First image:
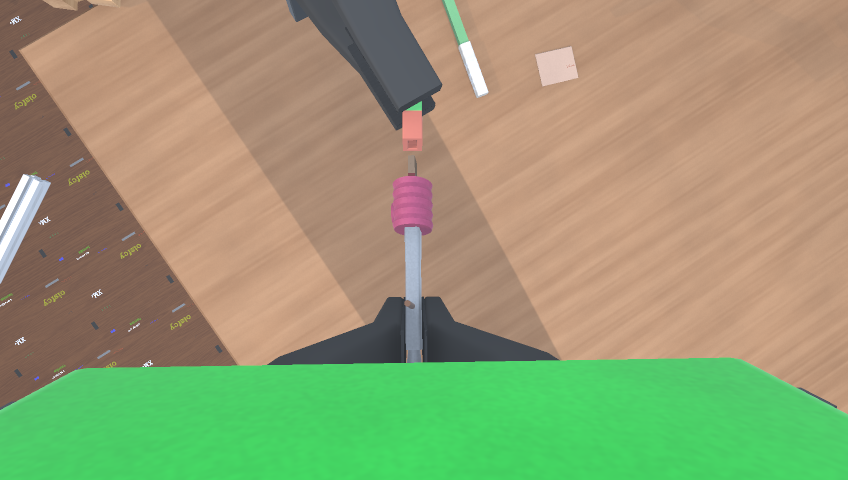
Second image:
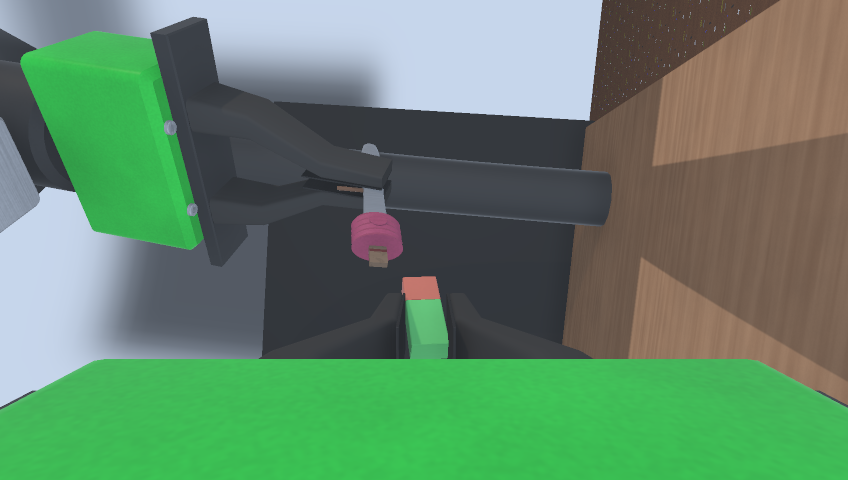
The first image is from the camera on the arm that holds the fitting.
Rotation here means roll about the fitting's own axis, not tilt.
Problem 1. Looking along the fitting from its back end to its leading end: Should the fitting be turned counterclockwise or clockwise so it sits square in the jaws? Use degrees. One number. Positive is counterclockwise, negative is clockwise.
-6
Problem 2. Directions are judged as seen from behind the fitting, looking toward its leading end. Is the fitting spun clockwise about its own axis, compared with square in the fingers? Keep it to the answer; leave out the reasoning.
no
